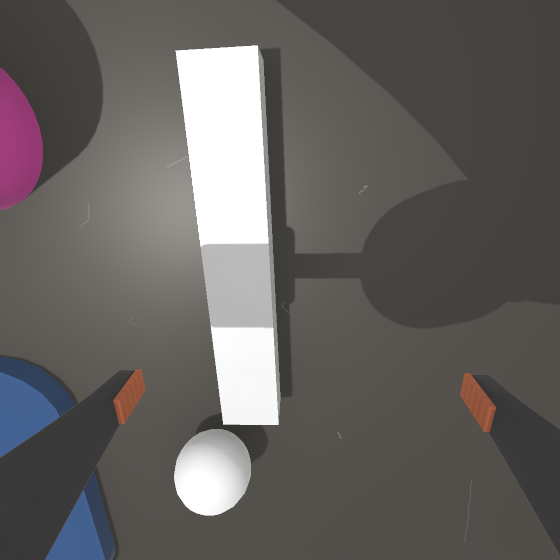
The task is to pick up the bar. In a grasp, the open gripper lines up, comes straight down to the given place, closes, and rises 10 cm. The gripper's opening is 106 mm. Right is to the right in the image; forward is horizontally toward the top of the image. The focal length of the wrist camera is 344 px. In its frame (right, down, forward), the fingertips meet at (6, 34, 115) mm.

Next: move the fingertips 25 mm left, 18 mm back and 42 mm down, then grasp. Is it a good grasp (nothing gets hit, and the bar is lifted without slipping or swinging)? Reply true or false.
false

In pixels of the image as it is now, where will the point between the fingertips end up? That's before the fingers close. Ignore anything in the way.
(245, 355)

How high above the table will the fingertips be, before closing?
23 mm
